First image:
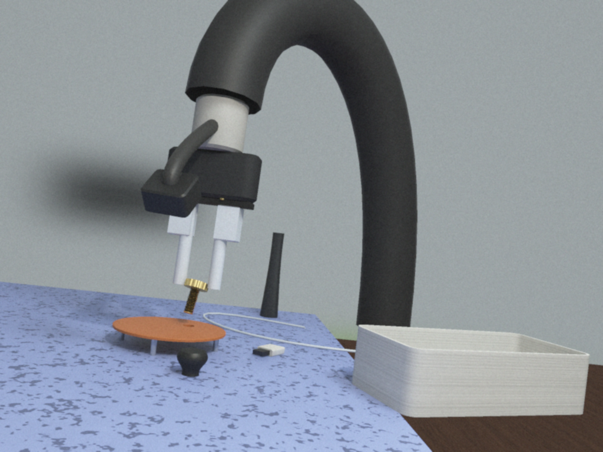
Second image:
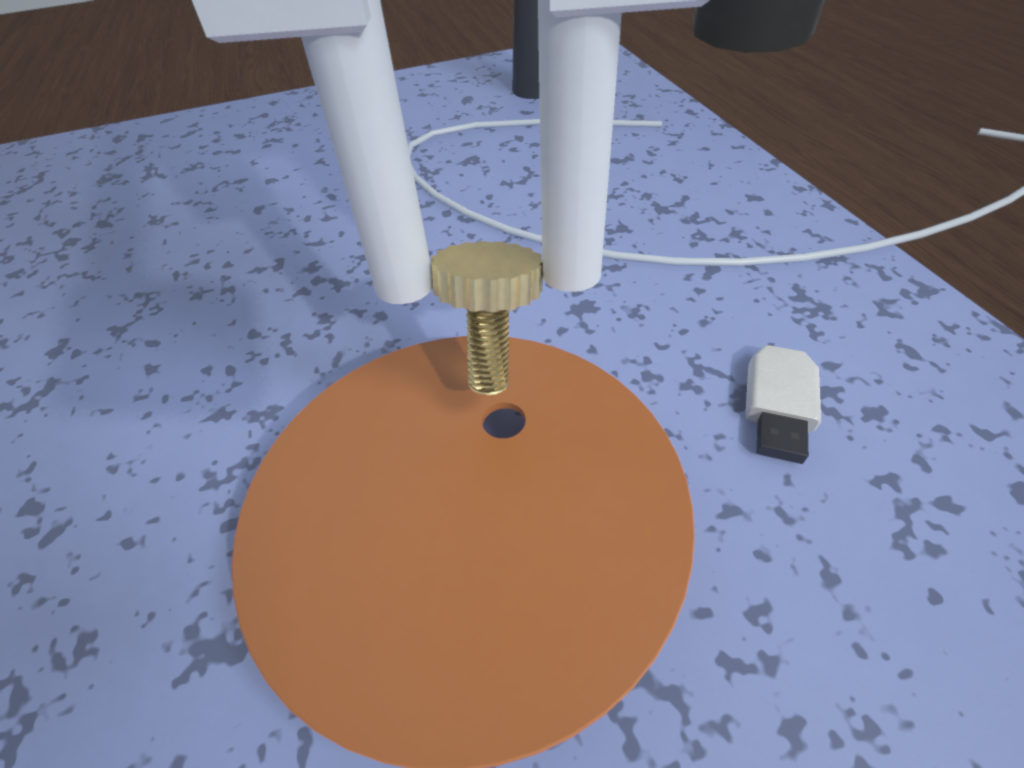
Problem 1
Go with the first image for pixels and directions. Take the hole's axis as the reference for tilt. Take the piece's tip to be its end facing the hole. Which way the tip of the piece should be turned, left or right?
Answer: It should be turned to the right.
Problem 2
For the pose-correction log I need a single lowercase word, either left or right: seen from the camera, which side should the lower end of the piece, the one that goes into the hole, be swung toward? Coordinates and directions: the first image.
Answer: right
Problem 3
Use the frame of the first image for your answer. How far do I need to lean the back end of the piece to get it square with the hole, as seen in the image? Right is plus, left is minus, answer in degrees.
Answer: -10.2°
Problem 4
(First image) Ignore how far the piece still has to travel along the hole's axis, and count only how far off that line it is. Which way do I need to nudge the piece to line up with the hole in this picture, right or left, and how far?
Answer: Right, 2.0 mm
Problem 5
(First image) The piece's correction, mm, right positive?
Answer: 2.0 mm
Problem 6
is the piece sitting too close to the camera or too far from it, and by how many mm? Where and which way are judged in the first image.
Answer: too far from the camera, 3.4 mm
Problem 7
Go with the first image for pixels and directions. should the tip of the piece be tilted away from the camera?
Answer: yes
